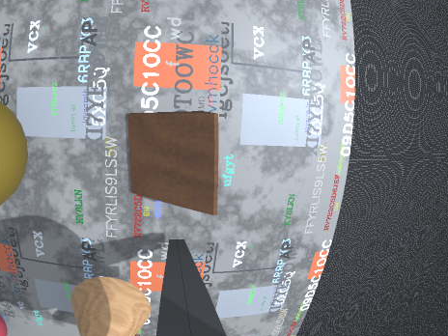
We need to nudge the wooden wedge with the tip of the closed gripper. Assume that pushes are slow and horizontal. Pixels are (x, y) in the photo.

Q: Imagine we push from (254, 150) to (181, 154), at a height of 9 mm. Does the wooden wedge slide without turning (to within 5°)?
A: Yes
